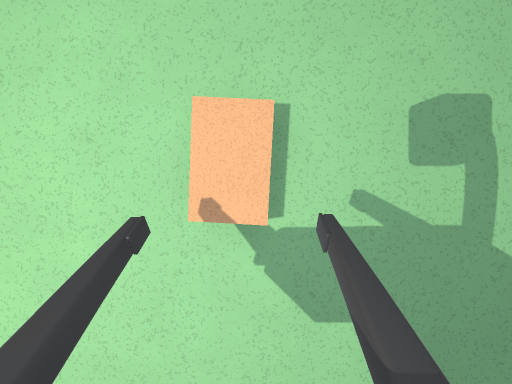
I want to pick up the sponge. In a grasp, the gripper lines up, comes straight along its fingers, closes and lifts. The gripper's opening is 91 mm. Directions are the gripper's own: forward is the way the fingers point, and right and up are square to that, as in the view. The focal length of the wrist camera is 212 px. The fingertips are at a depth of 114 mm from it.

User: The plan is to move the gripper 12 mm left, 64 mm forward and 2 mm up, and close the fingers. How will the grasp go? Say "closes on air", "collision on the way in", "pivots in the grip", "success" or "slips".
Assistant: success
